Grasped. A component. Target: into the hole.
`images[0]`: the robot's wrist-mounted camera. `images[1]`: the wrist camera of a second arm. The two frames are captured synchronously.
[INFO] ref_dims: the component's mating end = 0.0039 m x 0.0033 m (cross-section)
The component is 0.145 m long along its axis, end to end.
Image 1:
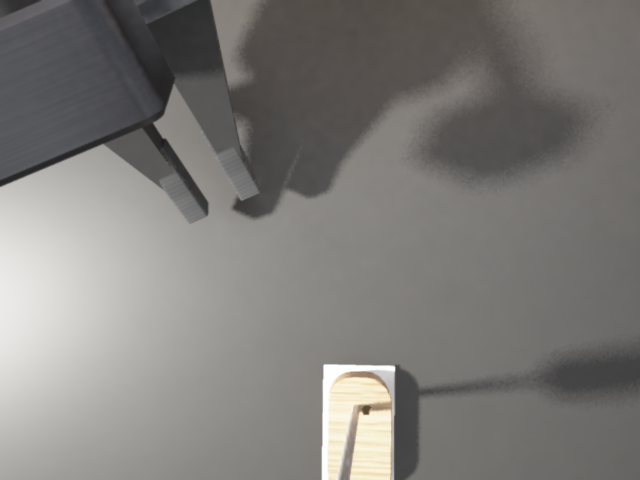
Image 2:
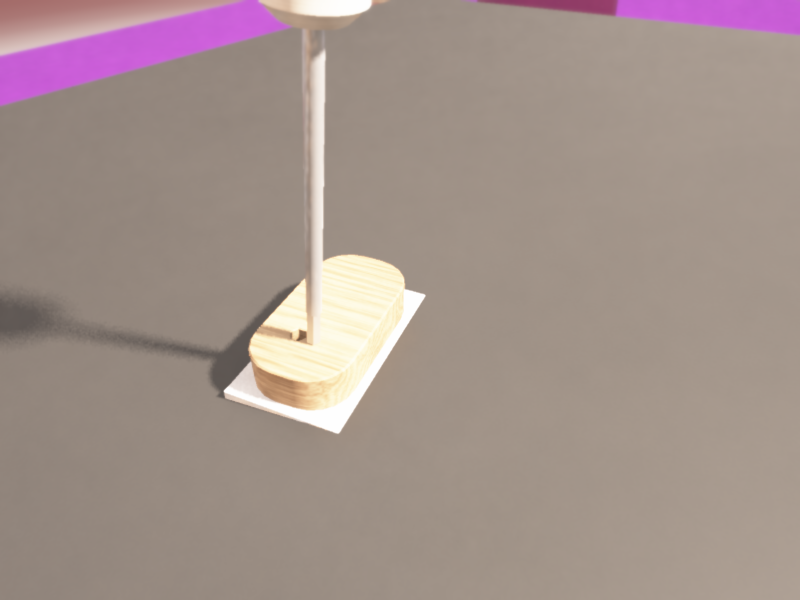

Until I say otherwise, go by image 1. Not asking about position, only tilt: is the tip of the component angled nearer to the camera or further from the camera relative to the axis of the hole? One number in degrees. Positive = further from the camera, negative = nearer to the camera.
1

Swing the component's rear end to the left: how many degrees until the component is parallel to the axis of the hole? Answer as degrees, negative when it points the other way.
-5

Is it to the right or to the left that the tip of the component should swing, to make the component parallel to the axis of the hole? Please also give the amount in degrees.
5 degrees left

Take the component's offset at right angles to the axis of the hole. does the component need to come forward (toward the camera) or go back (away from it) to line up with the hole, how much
back, 1.3 mm
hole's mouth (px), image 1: [366, 410]
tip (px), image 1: [355, 408]
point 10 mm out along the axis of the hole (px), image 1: [368, 419]
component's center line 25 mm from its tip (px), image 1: [351, 432]
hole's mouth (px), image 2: [298, 334]
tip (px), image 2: [313, 340]
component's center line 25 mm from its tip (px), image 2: [313, 261]
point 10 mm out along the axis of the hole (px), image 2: [294, 304]
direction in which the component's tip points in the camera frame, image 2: [-0.10, 0.75, 0.66]
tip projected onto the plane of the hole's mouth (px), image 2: [313, 341]
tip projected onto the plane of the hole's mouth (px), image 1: [355, 408]
